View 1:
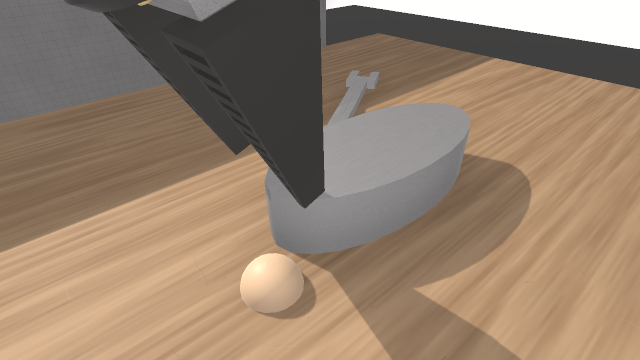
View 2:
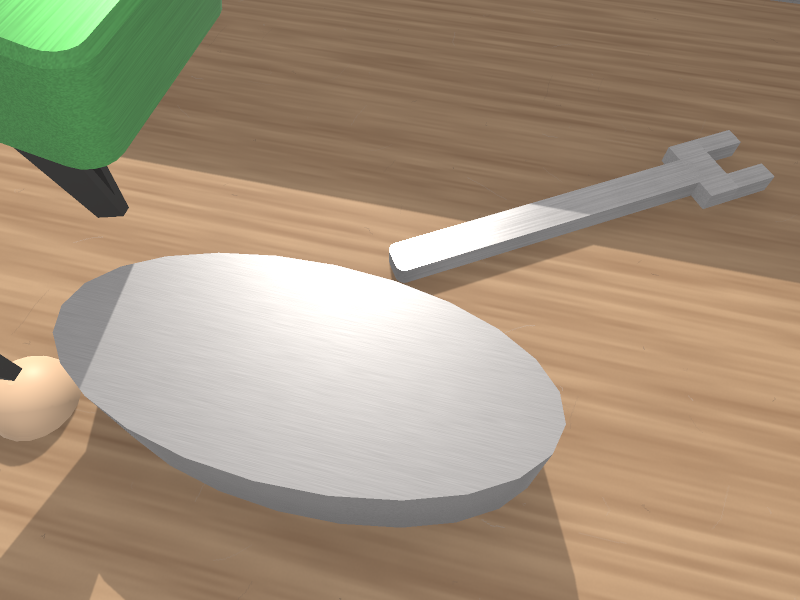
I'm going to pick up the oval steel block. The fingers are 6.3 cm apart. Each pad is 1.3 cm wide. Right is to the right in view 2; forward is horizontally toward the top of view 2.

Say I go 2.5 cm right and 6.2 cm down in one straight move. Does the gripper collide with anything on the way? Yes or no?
Yes
